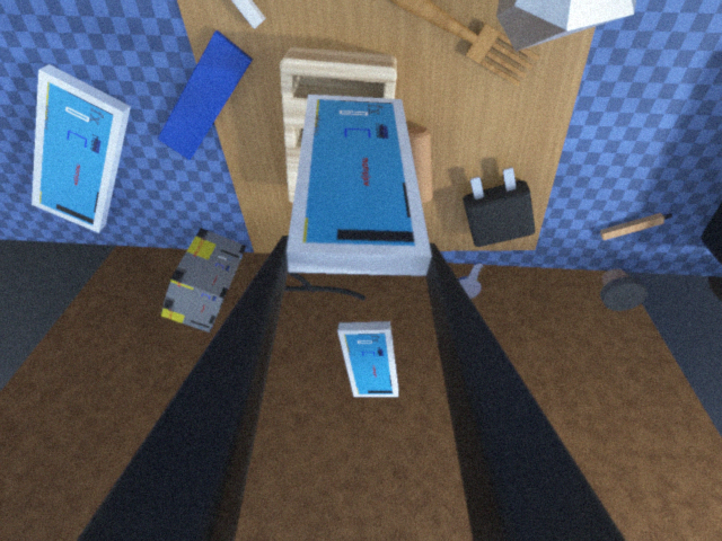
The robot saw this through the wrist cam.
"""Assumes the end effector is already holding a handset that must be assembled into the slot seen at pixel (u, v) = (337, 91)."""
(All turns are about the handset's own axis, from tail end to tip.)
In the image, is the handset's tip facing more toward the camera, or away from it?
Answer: Away
